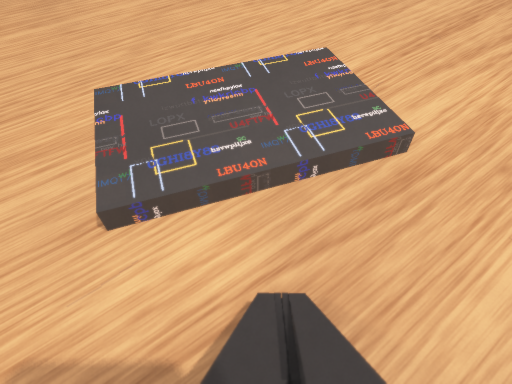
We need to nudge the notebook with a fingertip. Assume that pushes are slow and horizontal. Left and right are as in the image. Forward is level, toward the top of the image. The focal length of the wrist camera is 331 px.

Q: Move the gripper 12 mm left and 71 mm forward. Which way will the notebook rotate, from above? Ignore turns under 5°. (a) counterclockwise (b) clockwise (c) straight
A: c

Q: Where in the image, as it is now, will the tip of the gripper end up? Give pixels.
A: [246, 154]

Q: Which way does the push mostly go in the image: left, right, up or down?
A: up

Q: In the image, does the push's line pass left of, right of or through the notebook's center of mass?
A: Through it

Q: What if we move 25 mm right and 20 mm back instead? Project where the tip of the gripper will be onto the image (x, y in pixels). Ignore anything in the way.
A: [374, 376]
